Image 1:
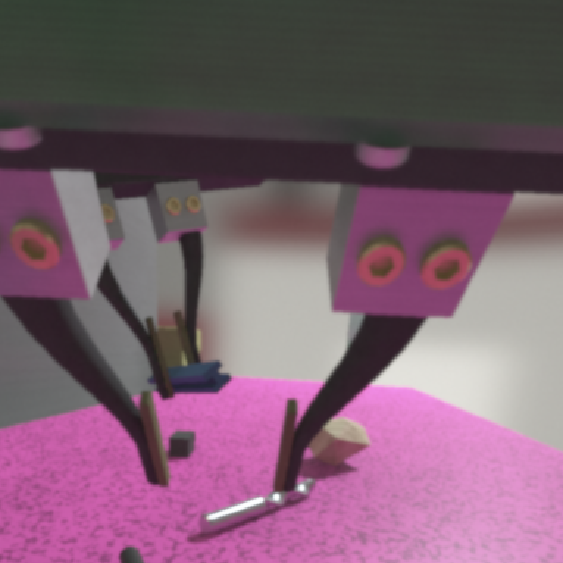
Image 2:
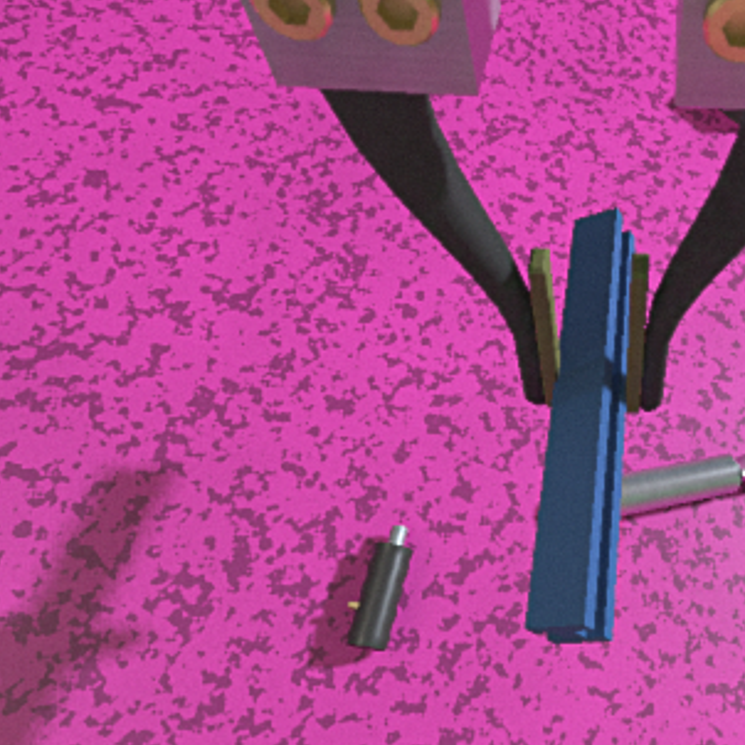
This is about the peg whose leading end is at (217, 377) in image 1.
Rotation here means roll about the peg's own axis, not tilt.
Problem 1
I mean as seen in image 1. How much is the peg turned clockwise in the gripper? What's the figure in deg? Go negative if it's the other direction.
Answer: -25
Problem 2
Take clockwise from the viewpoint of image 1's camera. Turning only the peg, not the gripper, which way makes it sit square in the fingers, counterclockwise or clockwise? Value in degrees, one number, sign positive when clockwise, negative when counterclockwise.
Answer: 25
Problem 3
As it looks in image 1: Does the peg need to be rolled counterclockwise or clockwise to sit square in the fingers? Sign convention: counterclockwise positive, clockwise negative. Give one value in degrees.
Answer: -25
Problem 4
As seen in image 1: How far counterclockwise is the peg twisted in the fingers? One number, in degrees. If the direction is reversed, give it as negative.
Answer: 25
